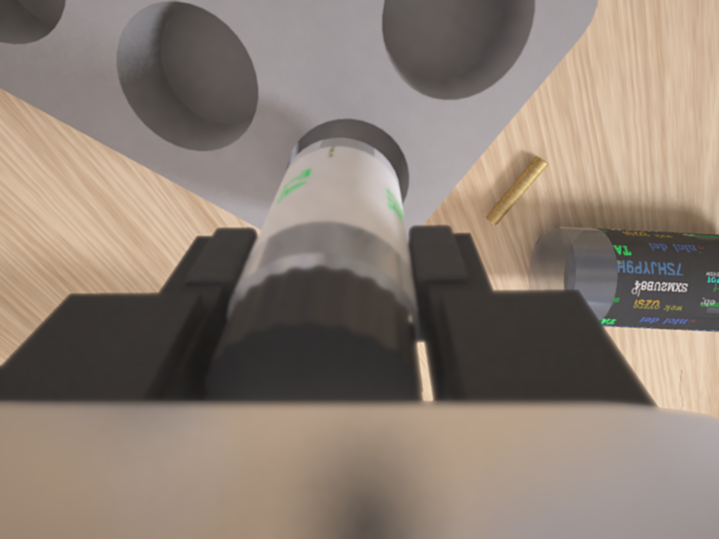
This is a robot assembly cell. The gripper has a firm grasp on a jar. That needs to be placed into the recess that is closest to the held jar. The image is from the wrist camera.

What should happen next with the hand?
It's lined up and straight, so guide it straight in.
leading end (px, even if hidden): [341, 192]
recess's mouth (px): [347, 181]
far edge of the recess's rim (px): [341, 234]
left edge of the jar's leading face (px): [291, 186]
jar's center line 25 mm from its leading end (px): [335, 238]
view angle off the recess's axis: 23°
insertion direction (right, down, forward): [0.02, -0.56, 0.83]
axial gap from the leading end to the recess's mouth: 11.9 mm
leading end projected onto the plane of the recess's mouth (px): [343, 176]
